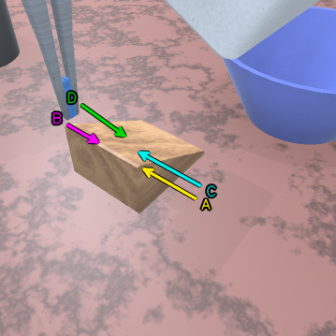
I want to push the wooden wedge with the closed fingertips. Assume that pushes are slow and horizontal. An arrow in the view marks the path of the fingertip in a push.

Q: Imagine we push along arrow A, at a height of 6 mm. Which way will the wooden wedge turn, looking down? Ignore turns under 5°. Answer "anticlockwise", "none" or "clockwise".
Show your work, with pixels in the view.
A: The push goes from [195, 198] to [144, 169].
In the view, it goes mostly left.
The center of mass is at [130, 155]. Projected to the push's height, it's at [131, 162].
The push's line passes through the center of mass.
Pushing left, through the center of mass, slides it with almost no turn.
Answer: none
